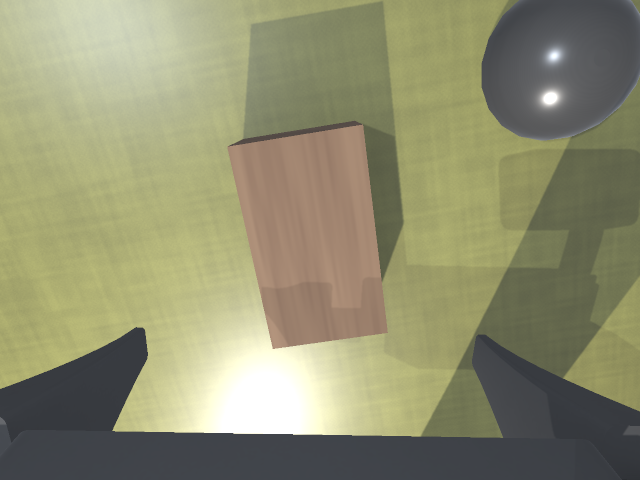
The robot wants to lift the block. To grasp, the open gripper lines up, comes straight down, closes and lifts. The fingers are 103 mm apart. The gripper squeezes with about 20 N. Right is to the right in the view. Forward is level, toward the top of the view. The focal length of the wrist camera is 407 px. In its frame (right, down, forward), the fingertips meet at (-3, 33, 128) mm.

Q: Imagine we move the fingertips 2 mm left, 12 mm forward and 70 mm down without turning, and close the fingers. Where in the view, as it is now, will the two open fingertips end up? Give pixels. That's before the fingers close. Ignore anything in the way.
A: (198, 236) and (418, 241)

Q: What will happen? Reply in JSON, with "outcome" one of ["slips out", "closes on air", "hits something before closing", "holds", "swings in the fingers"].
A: {"outcome": "holds"}
